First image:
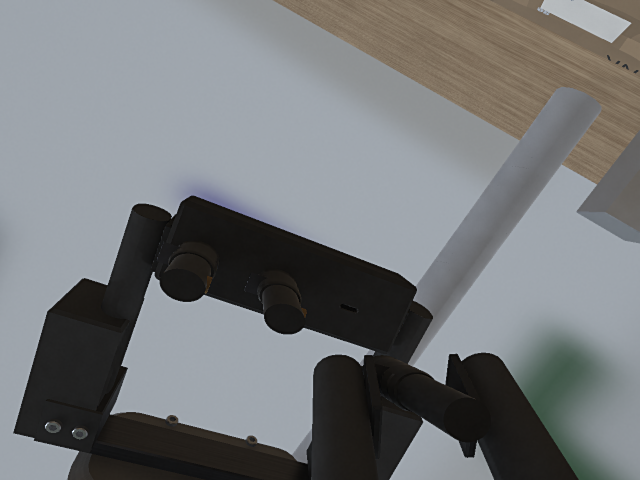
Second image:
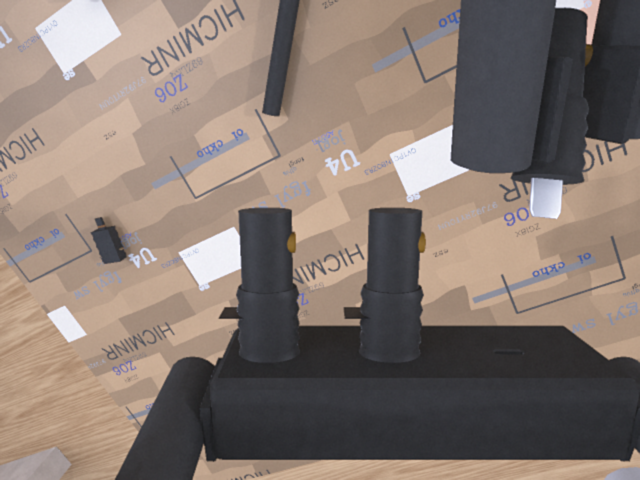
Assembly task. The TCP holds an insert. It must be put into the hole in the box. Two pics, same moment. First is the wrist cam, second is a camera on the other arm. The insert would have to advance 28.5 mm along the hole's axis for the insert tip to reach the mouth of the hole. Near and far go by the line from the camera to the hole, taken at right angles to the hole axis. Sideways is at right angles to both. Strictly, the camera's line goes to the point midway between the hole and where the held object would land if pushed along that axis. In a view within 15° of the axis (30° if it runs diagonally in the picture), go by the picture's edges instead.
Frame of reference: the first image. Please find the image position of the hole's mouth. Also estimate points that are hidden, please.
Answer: (349, 308)
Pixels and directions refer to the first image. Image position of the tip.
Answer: (371, 367)
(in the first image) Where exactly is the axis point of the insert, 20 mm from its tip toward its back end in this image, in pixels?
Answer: (416, 391)
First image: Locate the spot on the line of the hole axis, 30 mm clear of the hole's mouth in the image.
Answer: (377, 351)
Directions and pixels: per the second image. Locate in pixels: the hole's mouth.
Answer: (509, 351)
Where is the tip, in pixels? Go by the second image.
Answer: (544, 217)
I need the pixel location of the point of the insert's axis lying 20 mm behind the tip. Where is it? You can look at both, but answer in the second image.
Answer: (551, 105)
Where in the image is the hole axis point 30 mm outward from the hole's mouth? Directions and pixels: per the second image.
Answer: (526, 204)
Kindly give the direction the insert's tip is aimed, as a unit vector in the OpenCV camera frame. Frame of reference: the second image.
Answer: [-0.09, 1.00, -0.04]
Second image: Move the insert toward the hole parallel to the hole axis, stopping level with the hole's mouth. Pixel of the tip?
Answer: (525, 364)
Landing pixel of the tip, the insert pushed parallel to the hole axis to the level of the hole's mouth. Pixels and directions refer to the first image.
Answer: (346, 323)
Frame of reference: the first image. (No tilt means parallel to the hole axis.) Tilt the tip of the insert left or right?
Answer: Right
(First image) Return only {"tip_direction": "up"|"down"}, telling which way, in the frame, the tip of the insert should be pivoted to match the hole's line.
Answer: {"tip_direction": "up"}
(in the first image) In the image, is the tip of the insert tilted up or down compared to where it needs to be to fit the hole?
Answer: down
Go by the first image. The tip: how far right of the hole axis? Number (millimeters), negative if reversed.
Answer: -1
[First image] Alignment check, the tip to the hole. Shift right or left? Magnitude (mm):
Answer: 1 mm right
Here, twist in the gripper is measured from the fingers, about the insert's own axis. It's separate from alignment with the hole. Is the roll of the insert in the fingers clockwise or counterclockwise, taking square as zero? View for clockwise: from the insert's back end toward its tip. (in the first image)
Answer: Clockwise
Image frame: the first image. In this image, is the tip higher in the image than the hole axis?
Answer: No
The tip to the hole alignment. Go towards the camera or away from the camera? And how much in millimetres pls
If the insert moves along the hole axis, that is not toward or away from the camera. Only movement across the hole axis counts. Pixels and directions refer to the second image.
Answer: 4 mm away
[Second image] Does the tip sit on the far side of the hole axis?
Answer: No
